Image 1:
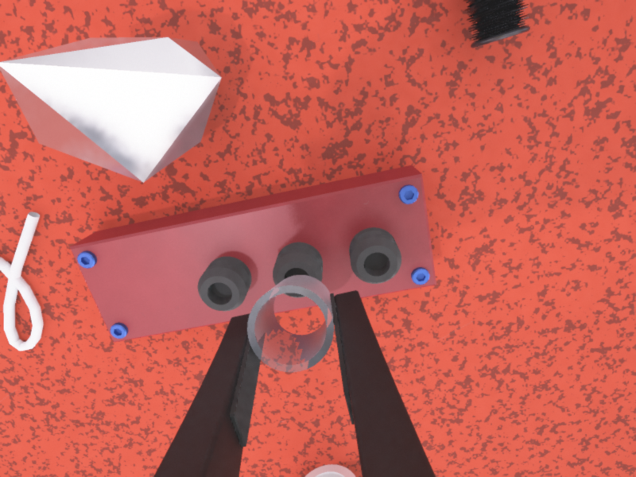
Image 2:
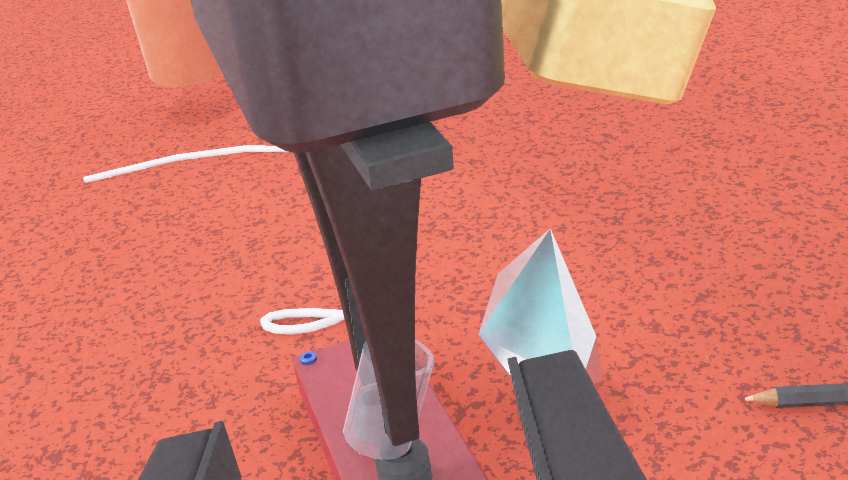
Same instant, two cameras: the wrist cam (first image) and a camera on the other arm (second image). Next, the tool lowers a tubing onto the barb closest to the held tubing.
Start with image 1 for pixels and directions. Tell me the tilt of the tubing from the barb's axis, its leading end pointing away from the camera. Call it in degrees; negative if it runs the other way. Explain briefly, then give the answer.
If it were straight, the tubing would be seen about 30° from end-on
It's seen about 11° from end-on
Its back end leans 30 - 11 = 19° nearer to the camera, so its leading end points further from the camera
Answer: 19
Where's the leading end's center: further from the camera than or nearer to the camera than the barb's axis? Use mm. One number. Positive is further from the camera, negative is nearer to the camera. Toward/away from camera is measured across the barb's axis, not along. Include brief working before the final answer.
Image 1: leading end at (300, 307), barb at (296, 279)
Image 2: leading end at (377, 436), barb at (400, 447)
Let g be the gap along the axis, d the offset away from image 1's camera, and s the offset to the right in image 1
s ≈ 2.7 mm
In image 1 it looks 8.4 mm out along the axis: 0.44 g + 0.9 d - 0.02 s = 8.4
In image 2 it looks 4.4 mm out along the axis: 0.74 g + 0.11 d - 0.66 s = 4.4
Solving: g = 7.5 mm, d = 5.7 mm
Answer: 5.7
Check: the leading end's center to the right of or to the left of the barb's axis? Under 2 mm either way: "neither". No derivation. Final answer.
right
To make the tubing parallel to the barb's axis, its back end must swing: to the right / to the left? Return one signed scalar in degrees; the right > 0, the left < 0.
4
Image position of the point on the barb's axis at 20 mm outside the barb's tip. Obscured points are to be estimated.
(290, 311)
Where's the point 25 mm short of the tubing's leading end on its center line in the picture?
(292, 324)
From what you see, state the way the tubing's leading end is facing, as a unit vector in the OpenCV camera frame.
[0.04, 0.01, 1.00]
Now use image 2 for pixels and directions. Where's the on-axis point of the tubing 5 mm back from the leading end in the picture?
(380, 423)
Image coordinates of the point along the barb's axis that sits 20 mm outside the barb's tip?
(390, 396)
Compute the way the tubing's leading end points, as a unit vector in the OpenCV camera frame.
[-0.23, 0.87, 0.44]
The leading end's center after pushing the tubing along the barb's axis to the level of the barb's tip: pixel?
(380, 455)
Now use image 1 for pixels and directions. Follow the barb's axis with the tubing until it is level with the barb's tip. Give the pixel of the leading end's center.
(302, 296)
